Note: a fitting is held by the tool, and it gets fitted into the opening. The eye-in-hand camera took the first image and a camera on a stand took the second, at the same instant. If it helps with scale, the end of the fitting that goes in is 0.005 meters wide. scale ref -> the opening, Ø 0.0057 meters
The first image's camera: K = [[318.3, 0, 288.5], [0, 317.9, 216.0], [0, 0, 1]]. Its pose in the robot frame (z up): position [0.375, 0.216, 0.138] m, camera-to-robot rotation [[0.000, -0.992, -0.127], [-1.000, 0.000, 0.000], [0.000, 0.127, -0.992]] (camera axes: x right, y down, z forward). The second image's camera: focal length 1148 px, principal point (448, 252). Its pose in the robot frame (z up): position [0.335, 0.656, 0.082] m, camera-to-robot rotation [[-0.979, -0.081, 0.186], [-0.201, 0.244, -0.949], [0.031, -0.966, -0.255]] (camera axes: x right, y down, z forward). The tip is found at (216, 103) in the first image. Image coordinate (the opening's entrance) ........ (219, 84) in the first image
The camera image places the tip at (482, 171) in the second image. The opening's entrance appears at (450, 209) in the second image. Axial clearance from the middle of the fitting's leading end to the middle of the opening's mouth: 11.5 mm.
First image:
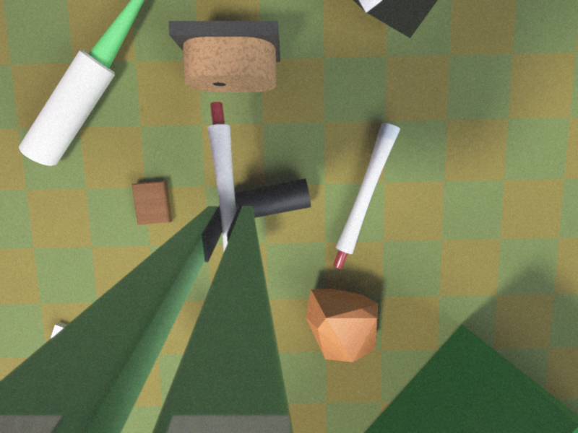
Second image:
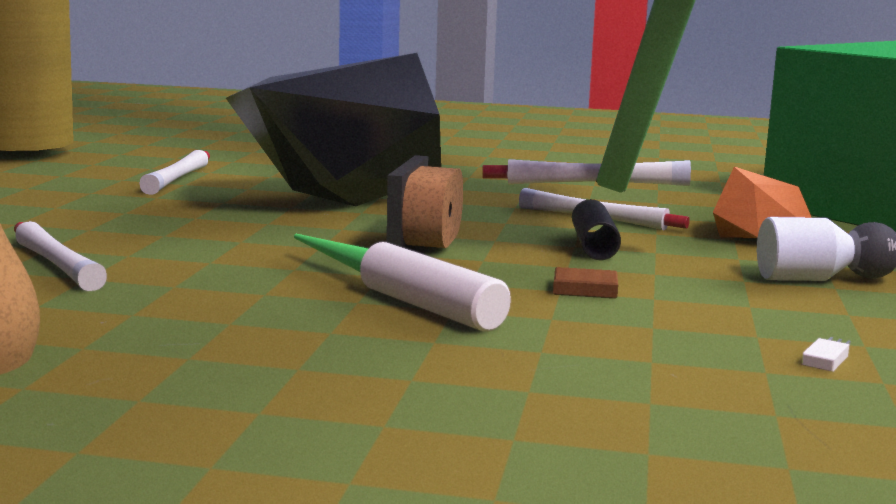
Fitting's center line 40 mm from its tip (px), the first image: (227, 201)
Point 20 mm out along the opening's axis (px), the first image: (220, 130)
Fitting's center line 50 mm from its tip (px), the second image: (619, 172)
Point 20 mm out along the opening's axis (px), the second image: (503, 213)
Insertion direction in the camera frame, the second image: [-0.98, -0.08, 0.19]
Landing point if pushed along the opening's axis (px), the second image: (452, 169)
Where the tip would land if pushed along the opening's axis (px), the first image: (215, 73)
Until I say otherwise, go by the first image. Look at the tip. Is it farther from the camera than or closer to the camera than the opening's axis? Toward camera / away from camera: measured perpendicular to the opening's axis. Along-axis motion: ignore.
Closer
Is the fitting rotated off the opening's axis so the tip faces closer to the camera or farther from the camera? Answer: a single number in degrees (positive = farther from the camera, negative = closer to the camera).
4
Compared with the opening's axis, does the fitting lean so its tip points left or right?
Left
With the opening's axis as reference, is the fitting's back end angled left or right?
Right
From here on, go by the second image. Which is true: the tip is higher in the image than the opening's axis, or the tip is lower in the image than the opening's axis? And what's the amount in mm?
Higher, 14.8 mm
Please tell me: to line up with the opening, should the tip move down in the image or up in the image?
Down
